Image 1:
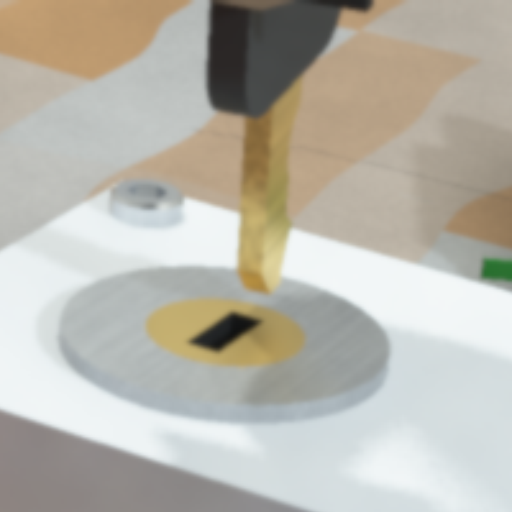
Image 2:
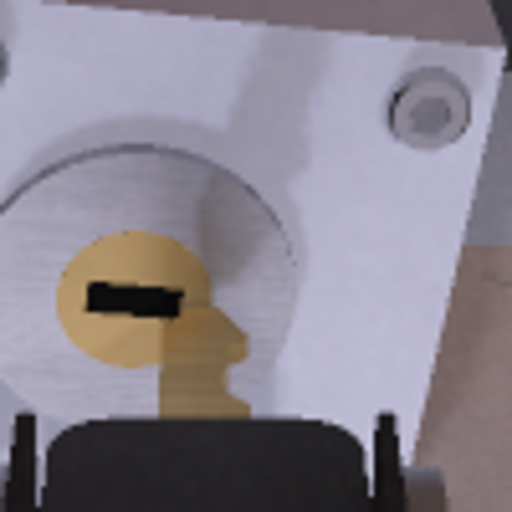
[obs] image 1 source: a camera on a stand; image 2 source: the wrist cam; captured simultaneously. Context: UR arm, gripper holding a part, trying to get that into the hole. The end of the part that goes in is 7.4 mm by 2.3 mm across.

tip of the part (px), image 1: [262, 286]
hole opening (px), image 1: [225, 332]
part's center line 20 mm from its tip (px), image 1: [276, 62]
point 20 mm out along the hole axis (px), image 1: [250, 103]
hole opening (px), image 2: [134, 300]
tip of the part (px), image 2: [206, 319]
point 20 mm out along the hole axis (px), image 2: [143, 430]
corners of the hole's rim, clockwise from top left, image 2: [88, 280], [184, 289], [179, 320], [84, 311]
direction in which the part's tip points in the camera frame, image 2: [0.02, -0.58, 0.82]
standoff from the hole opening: 2.0 mm
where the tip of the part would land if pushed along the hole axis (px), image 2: [204, 307]
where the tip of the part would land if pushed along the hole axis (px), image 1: [259, 309]
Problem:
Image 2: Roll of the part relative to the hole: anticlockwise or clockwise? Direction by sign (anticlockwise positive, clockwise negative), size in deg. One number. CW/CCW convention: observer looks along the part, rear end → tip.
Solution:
8
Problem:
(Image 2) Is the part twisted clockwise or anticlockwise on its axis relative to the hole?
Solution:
anticlockwise
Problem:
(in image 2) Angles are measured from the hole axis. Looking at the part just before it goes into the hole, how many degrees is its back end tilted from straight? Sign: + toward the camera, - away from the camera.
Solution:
+2°
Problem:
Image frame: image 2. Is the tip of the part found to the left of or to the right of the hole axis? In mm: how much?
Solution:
right, 5.9 mm
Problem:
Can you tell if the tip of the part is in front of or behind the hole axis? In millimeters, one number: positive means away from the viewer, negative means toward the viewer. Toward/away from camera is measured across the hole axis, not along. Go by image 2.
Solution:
1.3
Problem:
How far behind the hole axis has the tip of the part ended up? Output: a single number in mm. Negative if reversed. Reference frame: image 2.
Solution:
1.3
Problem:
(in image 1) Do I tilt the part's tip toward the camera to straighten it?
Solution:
Yes.
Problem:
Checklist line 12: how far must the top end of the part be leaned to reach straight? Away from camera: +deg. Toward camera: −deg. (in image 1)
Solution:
3°
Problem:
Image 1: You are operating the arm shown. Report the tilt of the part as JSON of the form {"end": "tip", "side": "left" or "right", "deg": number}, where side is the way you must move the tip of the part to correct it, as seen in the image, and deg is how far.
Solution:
{"end": "tip", "side": "left", "deg": 3}
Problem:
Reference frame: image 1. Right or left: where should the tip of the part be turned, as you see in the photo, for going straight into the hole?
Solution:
left
